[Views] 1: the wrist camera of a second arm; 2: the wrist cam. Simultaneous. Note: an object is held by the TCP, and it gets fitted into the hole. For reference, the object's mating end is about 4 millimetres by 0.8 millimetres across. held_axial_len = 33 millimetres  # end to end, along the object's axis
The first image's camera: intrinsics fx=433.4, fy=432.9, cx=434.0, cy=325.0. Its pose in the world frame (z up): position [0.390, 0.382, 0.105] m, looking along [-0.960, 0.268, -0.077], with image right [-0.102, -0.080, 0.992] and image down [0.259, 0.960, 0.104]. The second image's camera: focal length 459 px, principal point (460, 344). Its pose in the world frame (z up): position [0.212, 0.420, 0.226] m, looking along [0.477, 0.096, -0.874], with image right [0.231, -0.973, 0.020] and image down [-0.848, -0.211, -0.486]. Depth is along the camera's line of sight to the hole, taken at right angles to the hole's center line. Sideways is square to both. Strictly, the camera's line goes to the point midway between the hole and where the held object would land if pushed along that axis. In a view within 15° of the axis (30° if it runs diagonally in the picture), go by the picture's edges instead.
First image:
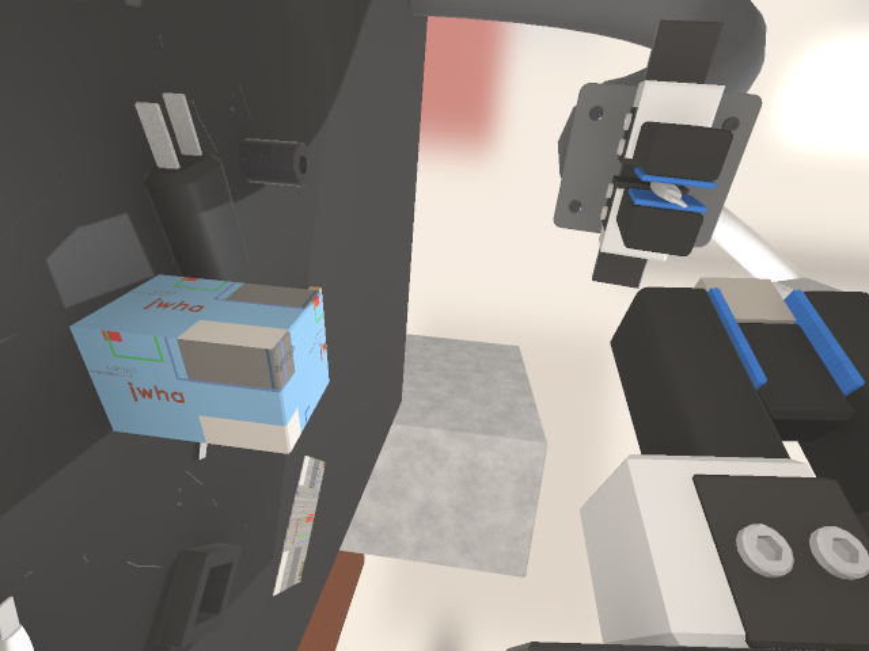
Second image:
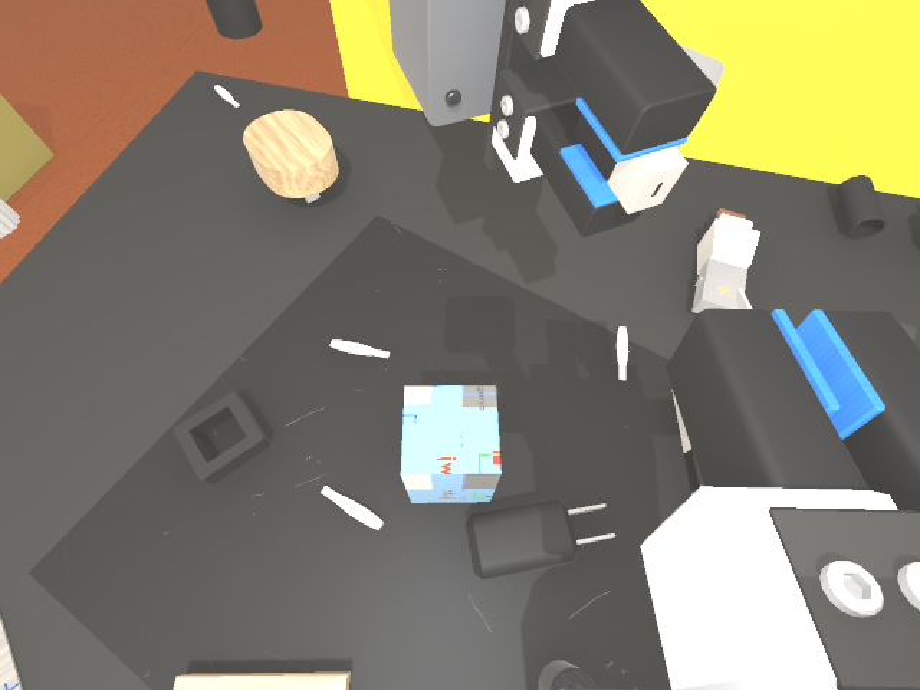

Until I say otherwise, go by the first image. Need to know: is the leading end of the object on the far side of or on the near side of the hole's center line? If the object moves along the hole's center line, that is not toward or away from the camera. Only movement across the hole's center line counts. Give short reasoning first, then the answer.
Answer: Tip at (679, 203), hole at (722, 295)
Gap along the axis ≈ 29.7 mm
Pushed straight in, it lands at (729, 295)
Its miss has a component of 2.9 px to the far side
Scale that way ≈ 3.02 px/mm
Offset = 2.9 / 3.02 = 1.0 mm
Answer: far side
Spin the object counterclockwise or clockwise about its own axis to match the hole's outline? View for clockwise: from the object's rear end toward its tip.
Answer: clockwise
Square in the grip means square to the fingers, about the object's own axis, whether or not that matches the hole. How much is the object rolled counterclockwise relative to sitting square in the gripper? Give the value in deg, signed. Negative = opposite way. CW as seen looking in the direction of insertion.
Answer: 19
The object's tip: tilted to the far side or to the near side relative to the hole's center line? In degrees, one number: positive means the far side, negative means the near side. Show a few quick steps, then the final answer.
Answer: Tip at (679, 203)
30 mm back along its center line: (659, 184)
If it were straight, that would be at (644, 138)
The difference has a component of 39.2 px to the far side
At about 2.74 px/mm, that's 39.2 / 2.74 = 14.3 mm
Its rear end leans asin(14.3 / 30) = 28° that way, so its tip points to the near side
Answer: -28
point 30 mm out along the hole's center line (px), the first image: (673, 202)
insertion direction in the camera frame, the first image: [-0.03, 0.78, -0.62]
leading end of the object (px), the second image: (738, 294)
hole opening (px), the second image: (656, 190)
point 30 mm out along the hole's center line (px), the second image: (735, 299)
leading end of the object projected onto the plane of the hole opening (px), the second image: (659, 185)
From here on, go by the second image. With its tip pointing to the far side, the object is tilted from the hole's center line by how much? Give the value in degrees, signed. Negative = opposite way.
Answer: 28
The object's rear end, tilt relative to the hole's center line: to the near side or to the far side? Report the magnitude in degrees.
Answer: near side, 28°
